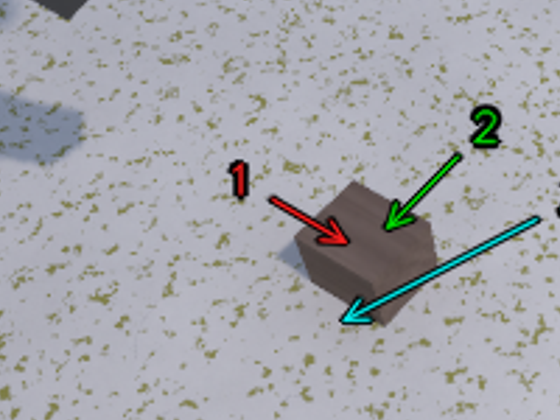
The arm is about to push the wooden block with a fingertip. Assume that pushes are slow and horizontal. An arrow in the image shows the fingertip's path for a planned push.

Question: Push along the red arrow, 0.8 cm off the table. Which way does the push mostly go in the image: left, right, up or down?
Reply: right

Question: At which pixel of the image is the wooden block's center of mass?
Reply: [369, 253]

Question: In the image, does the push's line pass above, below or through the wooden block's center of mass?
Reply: Through it

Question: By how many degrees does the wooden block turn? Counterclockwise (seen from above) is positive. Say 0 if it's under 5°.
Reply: 0
